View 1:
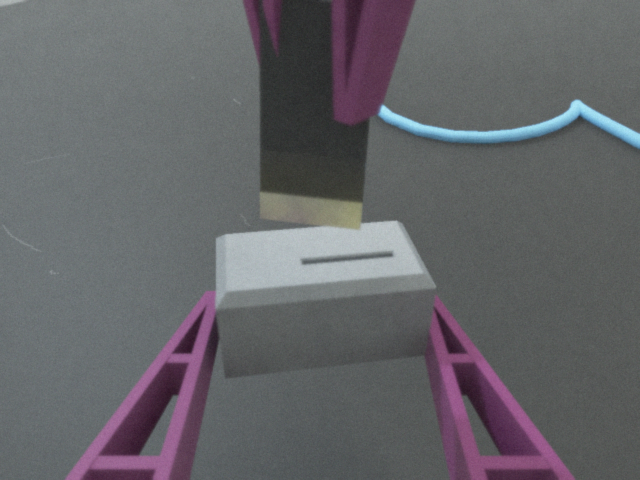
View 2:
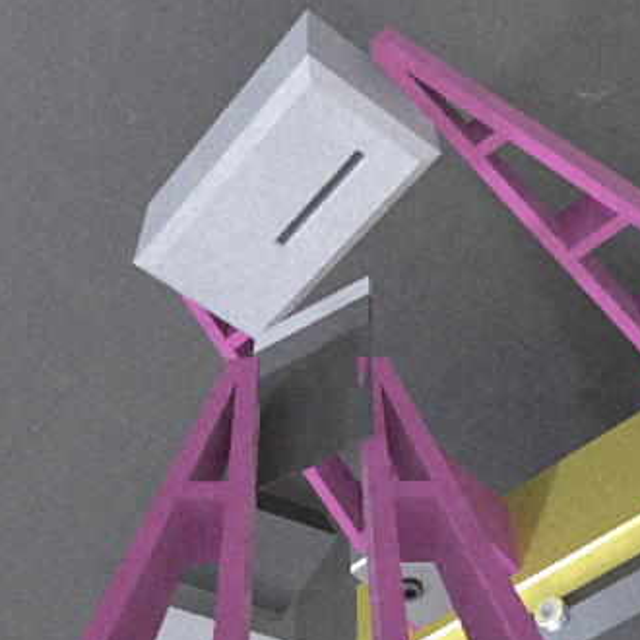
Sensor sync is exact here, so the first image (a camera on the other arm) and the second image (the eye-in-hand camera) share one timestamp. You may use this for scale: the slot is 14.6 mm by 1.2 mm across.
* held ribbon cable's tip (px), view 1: (310, 223)
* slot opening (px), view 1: (348, 257)
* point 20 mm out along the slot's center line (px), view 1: (353, 138)
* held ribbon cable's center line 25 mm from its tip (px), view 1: (317, 31)
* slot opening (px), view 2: (319, 200)
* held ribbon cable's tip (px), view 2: (313, 308)
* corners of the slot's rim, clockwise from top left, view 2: (357, 151), (366, 157), (283, 247), (275, 241)
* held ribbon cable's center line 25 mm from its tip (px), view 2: (300, 446)
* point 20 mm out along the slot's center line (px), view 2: (323, 302)
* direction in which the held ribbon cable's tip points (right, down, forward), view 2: [0.06, -0.40, 0.91]
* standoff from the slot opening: 9.6 mm
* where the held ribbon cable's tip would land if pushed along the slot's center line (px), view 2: (312, 260)
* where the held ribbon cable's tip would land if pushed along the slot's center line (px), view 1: (310, 277)

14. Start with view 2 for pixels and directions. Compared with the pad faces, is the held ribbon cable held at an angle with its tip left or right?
right

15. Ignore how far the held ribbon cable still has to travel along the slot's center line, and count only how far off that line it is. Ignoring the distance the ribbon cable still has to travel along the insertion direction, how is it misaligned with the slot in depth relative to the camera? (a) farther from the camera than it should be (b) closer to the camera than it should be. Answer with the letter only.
a

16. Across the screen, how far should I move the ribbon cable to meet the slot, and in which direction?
1.0 mm to the right

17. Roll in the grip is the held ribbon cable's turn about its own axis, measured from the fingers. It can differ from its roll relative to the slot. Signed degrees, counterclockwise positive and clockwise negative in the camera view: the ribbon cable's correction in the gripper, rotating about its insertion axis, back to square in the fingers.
-32°

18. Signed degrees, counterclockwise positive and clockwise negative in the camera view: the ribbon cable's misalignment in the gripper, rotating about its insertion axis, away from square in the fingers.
32°

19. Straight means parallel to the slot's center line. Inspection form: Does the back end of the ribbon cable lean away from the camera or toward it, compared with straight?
The back end leans 7° toward the camera.

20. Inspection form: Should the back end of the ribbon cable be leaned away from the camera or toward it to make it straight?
The back end should be leaned 7° away from the camera.

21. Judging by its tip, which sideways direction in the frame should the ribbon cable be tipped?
Left

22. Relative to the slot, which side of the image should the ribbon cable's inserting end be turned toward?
Left

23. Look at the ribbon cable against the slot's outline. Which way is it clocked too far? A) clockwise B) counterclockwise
A

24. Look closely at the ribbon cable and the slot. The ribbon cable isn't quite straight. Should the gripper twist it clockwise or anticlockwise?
anticlockwise

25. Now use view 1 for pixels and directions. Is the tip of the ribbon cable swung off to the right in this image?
No.

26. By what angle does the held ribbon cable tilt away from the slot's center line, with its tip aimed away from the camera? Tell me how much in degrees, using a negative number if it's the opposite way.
-7

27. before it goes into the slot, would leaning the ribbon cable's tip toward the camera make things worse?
yes
